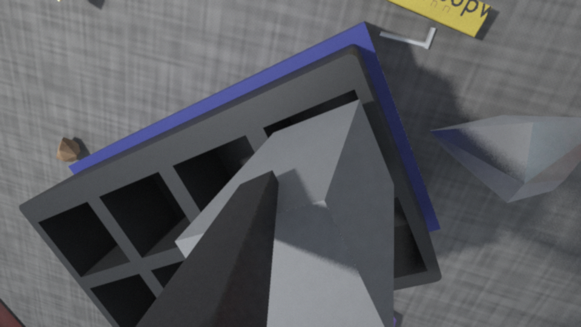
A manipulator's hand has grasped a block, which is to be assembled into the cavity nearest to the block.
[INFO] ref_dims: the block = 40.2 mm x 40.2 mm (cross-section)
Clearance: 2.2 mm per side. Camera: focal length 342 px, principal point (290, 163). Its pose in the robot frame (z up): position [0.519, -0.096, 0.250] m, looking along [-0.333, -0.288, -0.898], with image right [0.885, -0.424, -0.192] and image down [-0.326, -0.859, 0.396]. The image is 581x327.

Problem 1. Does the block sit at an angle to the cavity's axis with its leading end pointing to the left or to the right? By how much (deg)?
4 degrees right
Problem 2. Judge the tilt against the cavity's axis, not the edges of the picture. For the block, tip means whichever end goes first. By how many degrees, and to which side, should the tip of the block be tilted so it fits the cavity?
4° to the left
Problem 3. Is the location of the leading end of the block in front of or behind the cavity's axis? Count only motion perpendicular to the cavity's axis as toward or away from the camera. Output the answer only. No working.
In front
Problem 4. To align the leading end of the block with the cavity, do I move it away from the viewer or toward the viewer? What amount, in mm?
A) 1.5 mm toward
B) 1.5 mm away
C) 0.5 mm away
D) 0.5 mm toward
B
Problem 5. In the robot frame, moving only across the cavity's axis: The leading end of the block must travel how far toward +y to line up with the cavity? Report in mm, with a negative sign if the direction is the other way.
0.7
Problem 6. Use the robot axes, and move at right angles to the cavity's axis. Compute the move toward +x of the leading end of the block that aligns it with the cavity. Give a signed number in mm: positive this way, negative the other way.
-3.5
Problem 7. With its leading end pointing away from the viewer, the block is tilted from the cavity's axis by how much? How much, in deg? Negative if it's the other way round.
-2
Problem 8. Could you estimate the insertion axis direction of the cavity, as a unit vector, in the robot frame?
[0.00, 0.00, -1.00]
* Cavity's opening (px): (326, 153)
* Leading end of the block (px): (332, 158)
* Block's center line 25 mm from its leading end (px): (322, 185)
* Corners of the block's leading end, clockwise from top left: (273, 132), (359, 99), (394, 184), (310, 207)
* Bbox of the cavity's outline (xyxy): [262, 89, 391, 207]
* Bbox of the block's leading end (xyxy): [273, 99, 394, 207]
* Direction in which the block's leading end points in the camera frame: [0.26, -0.42, 0.87]
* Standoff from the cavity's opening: 7.3 mm
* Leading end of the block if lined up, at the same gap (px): (324, 159)
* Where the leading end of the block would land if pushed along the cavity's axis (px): (334, 152)
